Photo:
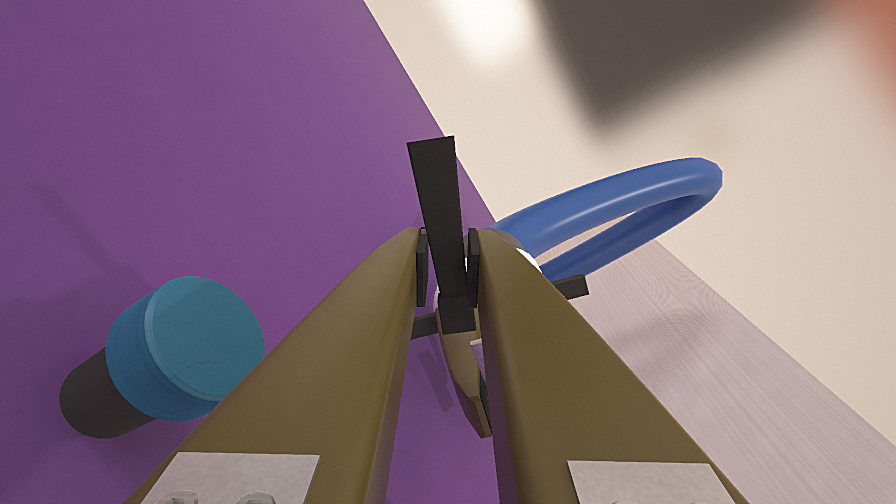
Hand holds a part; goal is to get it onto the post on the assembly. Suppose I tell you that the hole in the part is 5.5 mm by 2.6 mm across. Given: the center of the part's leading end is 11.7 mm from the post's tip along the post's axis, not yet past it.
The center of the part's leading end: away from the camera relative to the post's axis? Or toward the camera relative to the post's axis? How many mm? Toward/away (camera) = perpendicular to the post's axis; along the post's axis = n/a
4 mm toward

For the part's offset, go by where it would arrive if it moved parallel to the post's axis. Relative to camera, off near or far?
Near

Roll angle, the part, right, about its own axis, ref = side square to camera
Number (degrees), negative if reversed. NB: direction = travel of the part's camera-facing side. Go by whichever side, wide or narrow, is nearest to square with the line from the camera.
-3

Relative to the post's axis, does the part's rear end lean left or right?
right

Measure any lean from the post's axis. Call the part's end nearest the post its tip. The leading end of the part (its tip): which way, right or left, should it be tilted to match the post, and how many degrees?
Right, 11°

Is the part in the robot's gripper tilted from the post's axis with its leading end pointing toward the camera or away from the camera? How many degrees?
14° toward

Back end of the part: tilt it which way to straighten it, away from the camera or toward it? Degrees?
Toward the camera, 14°
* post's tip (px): (477, 341)
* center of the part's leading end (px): (459, 327)
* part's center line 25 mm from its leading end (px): (448, 254)
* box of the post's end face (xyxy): [470, 338, 484, 345]
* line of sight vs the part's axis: 66°
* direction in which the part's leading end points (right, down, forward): [0.15, 0.96, 0.24]
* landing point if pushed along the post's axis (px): (469, 353)
